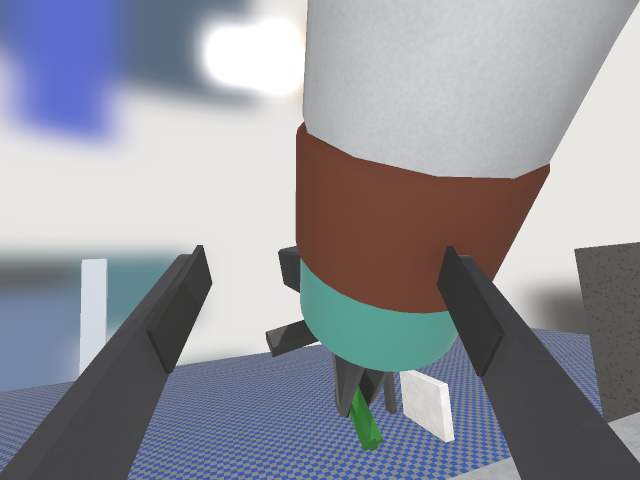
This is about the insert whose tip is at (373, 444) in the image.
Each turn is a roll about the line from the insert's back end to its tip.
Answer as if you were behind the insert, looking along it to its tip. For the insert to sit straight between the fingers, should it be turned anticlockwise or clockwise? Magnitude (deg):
Anticlockwise, 15 degrees
